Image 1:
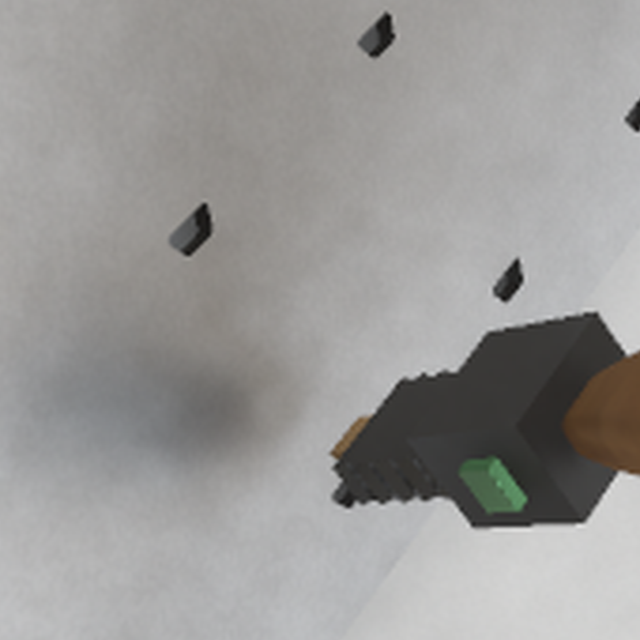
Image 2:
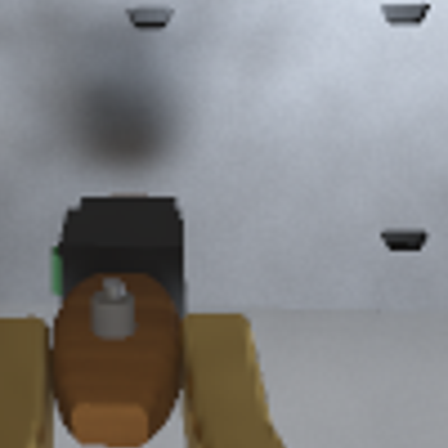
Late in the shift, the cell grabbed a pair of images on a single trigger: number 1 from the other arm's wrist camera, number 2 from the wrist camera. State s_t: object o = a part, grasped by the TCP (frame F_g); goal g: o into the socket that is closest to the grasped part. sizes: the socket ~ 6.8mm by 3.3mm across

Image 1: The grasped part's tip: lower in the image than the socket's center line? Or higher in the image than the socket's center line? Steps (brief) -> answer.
Tip at (348, 444), socket at (353, 486)
Gap along the axis ≈ 8.6 mm
Pushed straight in, it lands at (291, 441)
Its miss has a component of 40.7 px toward the top of the picture
Scale that way ≈ 9.07 px/mm
Offset = 40.7 / 9.07 = 4.5 mm
=> Higher

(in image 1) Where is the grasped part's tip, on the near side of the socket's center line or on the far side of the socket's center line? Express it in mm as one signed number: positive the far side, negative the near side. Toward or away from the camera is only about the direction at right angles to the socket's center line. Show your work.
Image 1: tip at (348, 444), socket at (353, 486)
Image 2: tip at (130, 203), socket at (159, 238)
Let g be the gap along the axis, d the offset away from image 1's camera, and s the offset downward in image 1
s ≈ -4.5 mm
In image 1 it looks -0.8 mm out along the axis: 0.72 g + 0.69 d + 0.01 s = -0.8
In image 2 it looks -4.3 mm across the axis (right is positive): 0.74 d - 0.68 s = -4.3
Solving: g = 8.5 mm, d = -9.9 mm
=> -9.9

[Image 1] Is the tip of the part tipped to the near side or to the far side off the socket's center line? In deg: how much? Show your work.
If it were straight, the part would be seen about 46° from end-on
It's seen about 40° from end-on
Its back end leans 46 - 40 = 6° to the near side, so its tip points to the far side
=> 6° to the far side

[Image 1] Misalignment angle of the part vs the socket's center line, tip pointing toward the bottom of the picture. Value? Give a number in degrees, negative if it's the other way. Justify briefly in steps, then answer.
Tip at (348, 444)
30 mm back along its center line: (568, 418)
If it were straight, that would be at (590, 457)
The difference has a component of 36.6 px toward the top of the picture
At about 11.26 px/mm, that's 36.6 / 11.26 = 3.3 mm
Its back end leans asin(3.3 / 30) = 6° that way, so its tip points toward the bottom of the picture
=> 6
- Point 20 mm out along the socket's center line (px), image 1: (494, 497)
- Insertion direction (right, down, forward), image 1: [-0.63, 0.01, 0.77]
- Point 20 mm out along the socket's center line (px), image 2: (157, 308)
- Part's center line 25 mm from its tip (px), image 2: (124, 267)
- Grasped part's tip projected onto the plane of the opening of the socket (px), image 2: (131, 176)
